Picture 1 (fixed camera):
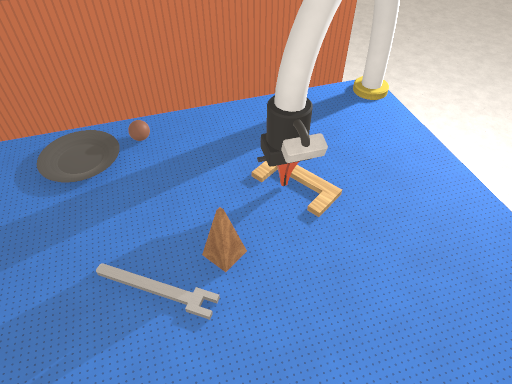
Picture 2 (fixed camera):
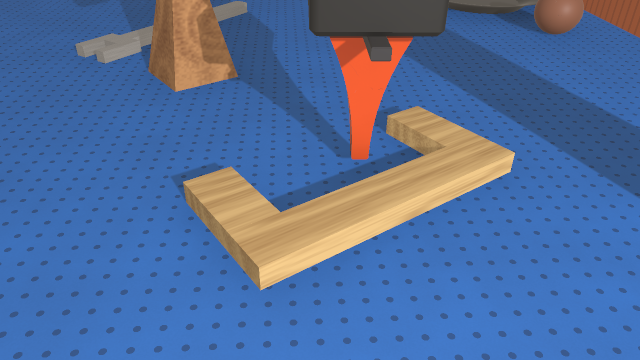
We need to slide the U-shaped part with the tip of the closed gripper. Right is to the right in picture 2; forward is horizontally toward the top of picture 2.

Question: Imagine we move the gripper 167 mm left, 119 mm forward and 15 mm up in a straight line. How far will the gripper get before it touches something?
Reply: About 145 mm
